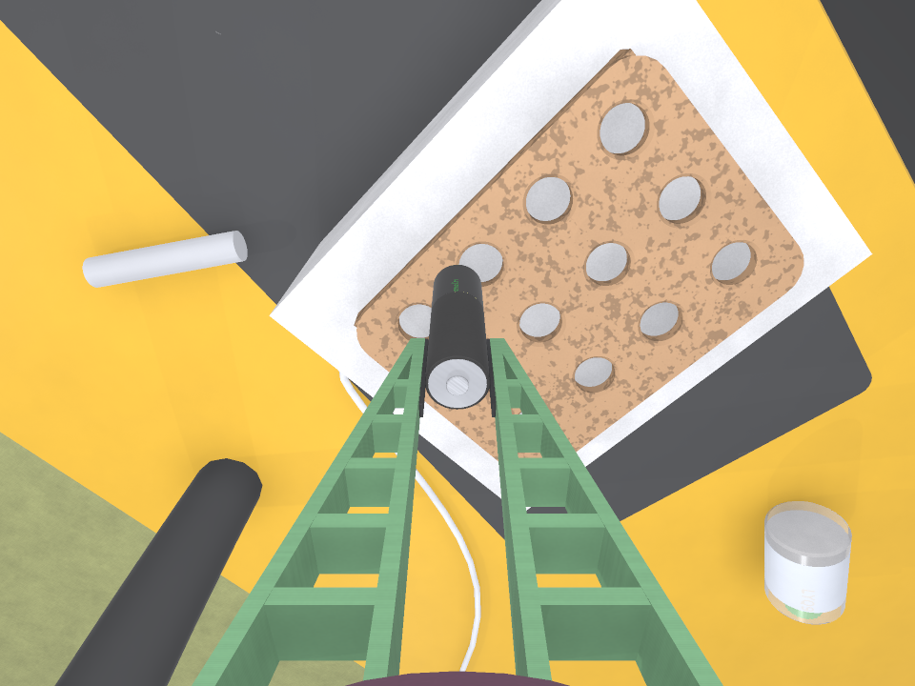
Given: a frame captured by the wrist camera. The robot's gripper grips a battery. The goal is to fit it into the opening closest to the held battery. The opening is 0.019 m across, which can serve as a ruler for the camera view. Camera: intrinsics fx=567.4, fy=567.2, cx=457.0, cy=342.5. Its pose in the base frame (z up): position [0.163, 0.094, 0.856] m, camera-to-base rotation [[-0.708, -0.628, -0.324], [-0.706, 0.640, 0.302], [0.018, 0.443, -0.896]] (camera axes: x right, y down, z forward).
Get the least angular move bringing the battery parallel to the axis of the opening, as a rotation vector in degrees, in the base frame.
[4, 2, 0]
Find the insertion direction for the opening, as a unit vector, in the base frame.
[0.00, 0.00, -1.00]
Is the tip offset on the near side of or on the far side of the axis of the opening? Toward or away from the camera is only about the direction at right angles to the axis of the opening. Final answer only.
Near side
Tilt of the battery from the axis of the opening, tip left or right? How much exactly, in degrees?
1° right
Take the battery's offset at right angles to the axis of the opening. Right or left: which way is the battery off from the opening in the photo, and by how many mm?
Left, 10 mm
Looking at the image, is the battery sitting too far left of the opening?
Yes
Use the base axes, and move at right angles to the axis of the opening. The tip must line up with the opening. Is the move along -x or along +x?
-x
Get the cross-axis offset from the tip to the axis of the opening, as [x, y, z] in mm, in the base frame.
[-8.0, -6.9, 0.0]
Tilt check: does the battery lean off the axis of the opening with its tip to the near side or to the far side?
Near side
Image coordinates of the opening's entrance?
x=481, y=266
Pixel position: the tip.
x=457, y=286
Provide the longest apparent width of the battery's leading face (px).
48
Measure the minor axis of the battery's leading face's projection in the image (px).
44
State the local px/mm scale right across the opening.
2.4
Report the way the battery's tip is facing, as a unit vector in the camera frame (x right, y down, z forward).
[0.00, -0.51, 0.86]
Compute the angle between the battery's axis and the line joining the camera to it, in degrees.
25
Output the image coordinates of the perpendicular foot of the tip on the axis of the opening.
x=485, y=288
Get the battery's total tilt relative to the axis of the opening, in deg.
4
